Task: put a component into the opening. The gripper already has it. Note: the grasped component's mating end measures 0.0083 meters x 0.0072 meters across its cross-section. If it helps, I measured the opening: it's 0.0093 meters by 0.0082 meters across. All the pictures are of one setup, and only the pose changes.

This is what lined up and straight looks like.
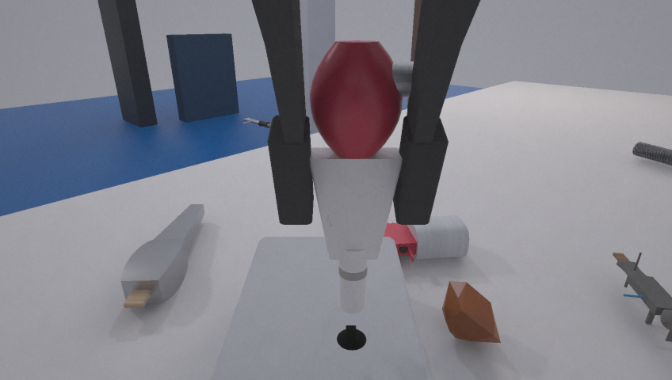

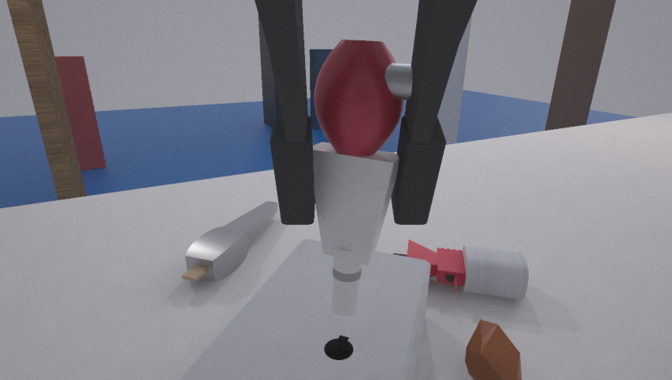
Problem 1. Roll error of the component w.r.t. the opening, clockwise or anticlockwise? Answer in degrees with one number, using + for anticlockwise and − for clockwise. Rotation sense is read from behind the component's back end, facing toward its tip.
-5
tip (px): (344, 308)
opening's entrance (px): (338, 348)

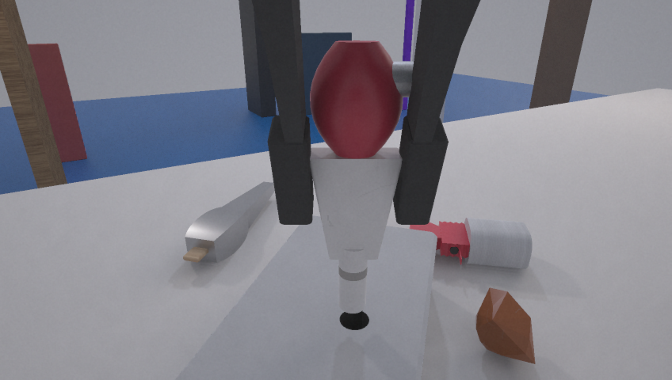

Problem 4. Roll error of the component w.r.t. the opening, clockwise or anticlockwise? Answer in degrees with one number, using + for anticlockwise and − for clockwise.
17
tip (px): (352, 304)
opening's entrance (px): (354, 319)

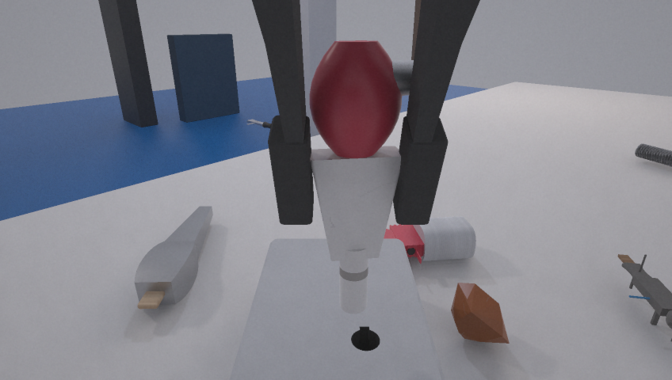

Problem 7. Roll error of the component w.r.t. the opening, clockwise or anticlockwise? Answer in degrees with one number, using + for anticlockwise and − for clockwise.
7
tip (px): (353, 305)
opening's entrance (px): (365, 339)

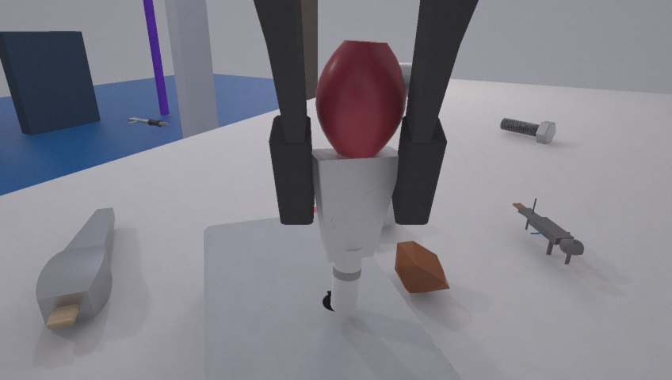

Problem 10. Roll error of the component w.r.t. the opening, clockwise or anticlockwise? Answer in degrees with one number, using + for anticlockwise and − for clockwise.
2
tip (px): (344, 305)
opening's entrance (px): (336, 301)

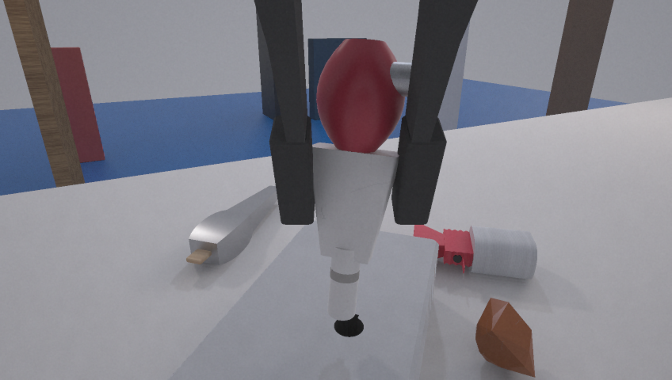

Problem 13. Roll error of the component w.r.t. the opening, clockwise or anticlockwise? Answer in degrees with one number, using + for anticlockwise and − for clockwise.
1
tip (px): (341, 312)
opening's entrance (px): (348, 326)

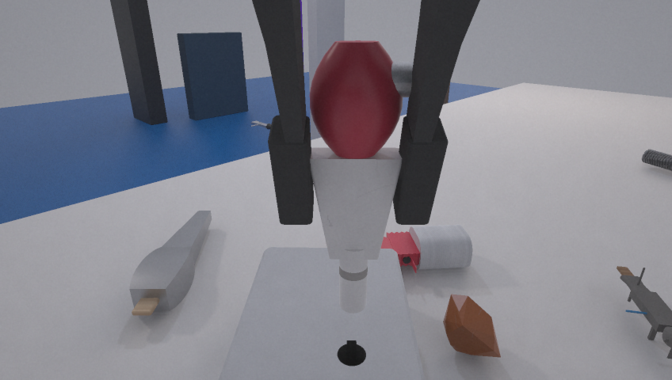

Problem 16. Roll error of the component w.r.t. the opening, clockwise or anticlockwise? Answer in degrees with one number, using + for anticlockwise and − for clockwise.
0
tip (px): (352, 304)
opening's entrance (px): (351, 354)
